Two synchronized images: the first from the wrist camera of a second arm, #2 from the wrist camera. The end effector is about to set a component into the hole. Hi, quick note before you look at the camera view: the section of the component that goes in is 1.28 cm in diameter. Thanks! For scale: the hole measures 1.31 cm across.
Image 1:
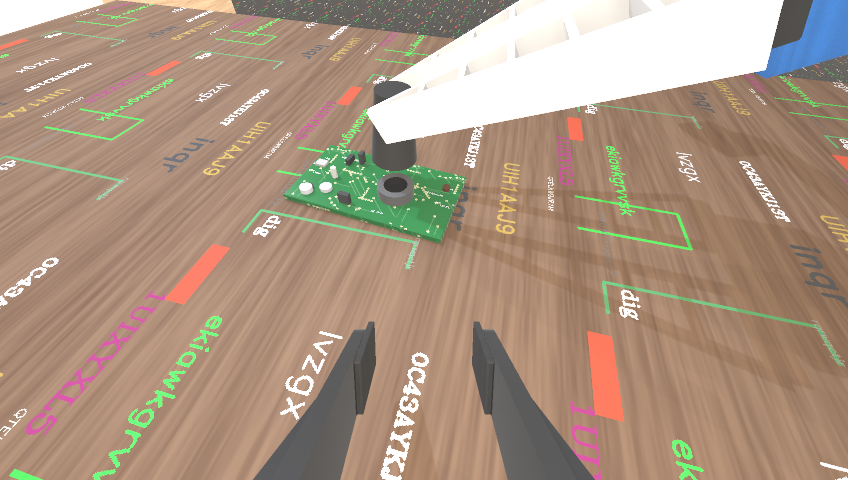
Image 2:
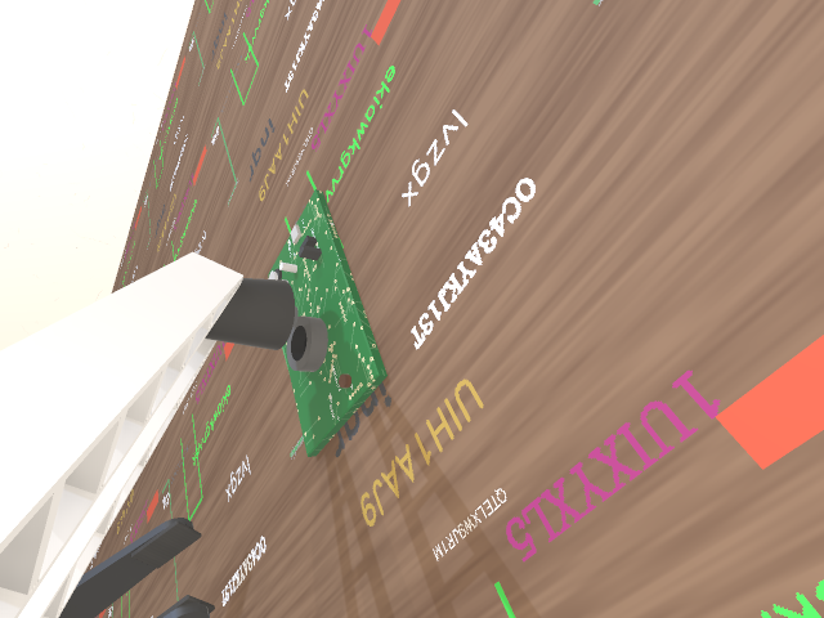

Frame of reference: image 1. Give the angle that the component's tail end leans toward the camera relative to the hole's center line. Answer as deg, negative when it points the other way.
0
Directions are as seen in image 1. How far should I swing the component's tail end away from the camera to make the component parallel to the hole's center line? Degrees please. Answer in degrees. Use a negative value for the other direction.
0
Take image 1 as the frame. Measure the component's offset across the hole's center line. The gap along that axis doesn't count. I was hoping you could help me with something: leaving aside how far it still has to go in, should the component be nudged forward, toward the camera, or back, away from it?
forward
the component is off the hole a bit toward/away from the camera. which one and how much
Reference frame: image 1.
away, 10.2 mm
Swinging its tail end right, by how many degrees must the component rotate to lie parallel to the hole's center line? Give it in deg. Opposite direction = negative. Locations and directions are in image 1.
-2
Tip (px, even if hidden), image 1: (394, 165)
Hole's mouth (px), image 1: (395, 184)
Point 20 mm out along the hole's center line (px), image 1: (393, 153)
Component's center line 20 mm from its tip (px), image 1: (394, 132)
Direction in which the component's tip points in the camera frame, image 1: [-0.06, 0.63, 0.78]
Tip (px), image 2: (292, 316)
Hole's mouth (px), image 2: (298, 343)
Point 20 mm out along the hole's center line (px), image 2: (245, 337)
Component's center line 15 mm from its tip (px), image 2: (252, 312)
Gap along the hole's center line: 5.4 mm
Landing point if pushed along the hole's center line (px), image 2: (306, 318)
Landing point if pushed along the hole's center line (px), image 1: (394, 172)
